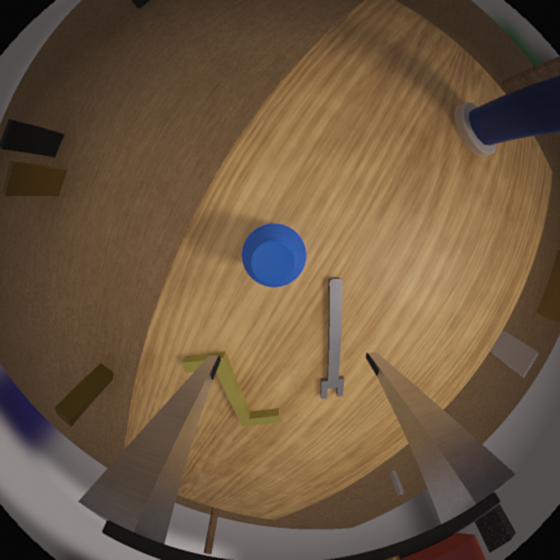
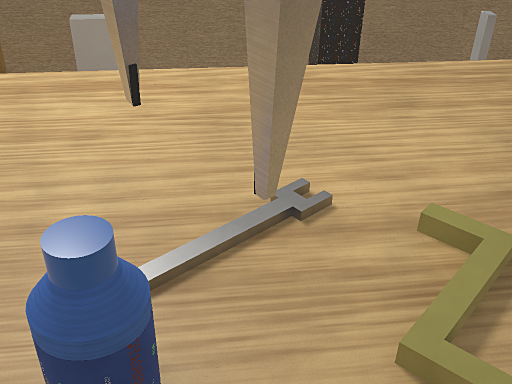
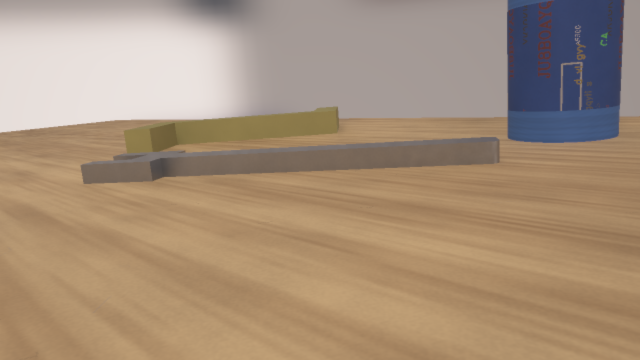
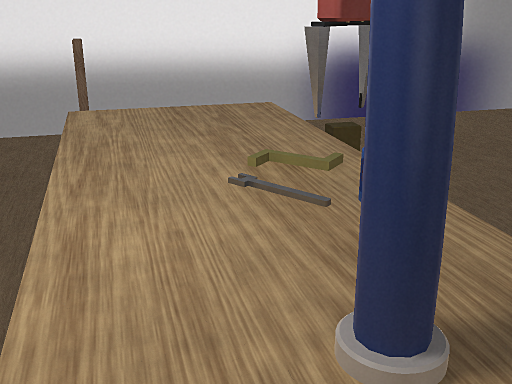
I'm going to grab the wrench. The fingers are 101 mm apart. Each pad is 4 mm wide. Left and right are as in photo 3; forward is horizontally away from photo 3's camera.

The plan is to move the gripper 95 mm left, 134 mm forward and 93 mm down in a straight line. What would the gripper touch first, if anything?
Nothing
